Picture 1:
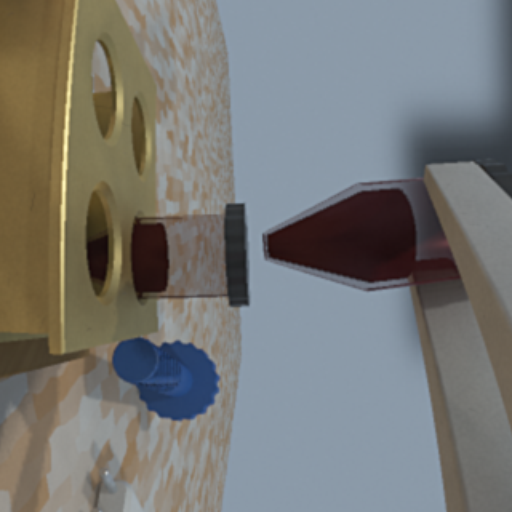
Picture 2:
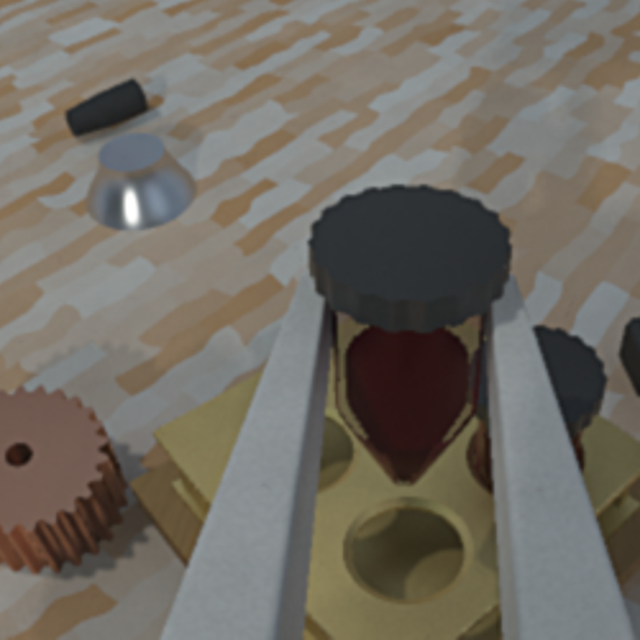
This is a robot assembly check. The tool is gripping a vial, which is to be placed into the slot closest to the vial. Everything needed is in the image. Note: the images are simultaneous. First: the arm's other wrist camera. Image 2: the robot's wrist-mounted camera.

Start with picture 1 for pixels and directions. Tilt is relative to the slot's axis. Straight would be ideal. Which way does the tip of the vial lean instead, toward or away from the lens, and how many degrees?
Toward the lens, 5.1°

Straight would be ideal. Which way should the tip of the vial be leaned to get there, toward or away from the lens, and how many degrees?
Away from the lens, 5.1°

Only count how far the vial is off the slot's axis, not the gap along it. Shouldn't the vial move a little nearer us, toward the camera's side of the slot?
No

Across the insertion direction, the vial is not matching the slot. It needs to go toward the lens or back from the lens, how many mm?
Back from the lens, 2 mm.

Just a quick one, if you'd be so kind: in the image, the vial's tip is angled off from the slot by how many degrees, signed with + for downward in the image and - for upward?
+2.2°

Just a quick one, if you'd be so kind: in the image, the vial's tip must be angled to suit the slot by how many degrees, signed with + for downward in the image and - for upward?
-2.2°

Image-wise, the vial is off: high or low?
Low

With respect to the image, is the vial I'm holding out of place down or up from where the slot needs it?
down
